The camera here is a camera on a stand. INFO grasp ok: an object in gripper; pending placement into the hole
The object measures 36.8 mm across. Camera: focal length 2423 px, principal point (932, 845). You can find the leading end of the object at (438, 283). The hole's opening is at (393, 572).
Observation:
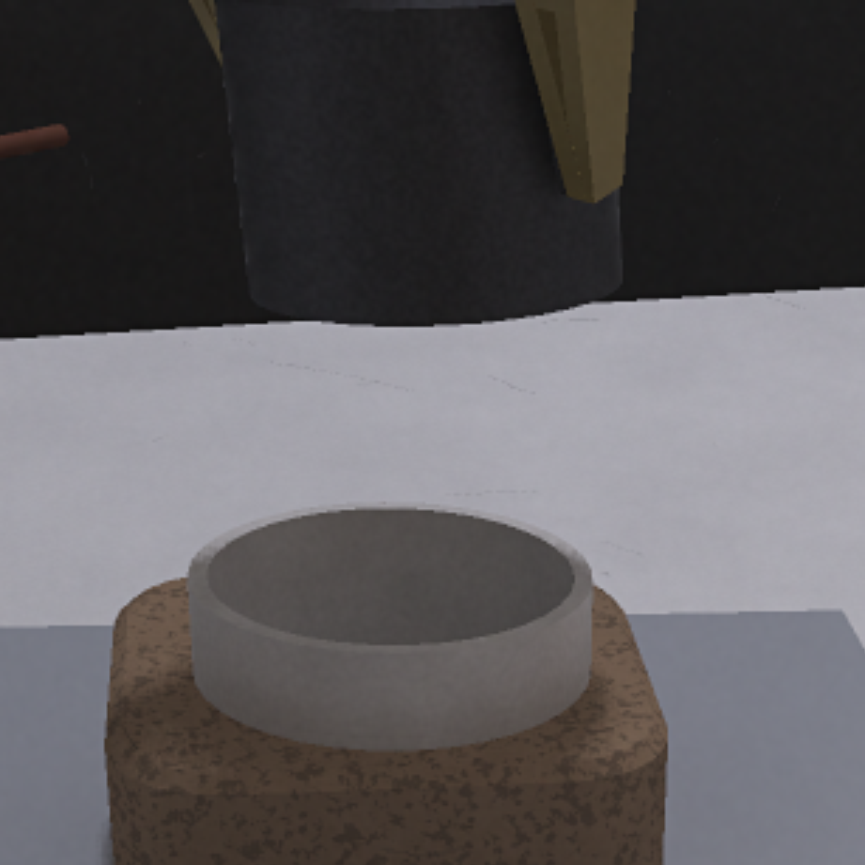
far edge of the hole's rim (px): (394, 508)
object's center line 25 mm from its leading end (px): (416, 21)
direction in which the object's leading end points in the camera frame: [0.00, 0.90, 0.43]
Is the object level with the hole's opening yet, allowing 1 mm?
no
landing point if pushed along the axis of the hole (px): (440, 553)
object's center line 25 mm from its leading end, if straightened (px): (436, 23)
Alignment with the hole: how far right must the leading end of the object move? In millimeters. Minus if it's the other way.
-4.9
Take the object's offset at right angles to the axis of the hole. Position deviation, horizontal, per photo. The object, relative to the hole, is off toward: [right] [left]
Right
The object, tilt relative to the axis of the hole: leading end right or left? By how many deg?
right, 4°
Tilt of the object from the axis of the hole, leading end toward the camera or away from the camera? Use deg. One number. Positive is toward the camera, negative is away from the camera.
3
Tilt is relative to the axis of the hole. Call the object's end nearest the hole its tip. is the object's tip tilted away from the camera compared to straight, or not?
no
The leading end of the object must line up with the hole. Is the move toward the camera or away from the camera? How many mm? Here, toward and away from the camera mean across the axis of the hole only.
toward, 5.5 mm
